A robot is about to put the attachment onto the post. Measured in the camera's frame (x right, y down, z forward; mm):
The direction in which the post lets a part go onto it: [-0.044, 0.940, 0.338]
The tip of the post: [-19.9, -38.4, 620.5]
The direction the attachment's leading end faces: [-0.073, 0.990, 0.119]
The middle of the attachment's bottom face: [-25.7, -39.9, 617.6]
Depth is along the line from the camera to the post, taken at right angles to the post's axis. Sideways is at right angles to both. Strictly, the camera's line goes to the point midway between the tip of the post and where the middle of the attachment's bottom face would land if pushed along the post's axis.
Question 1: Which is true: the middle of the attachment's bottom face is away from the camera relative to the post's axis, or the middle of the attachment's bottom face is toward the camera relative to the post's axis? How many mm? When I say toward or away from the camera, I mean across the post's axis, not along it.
Toward, 2.0 mm
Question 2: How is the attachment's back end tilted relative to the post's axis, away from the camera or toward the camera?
Away
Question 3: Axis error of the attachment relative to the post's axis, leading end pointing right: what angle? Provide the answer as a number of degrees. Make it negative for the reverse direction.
-2
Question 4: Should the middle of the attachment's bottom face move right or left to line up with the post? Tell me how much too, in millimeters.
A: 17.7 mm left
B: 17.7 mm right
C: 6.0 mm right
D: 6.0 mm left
C
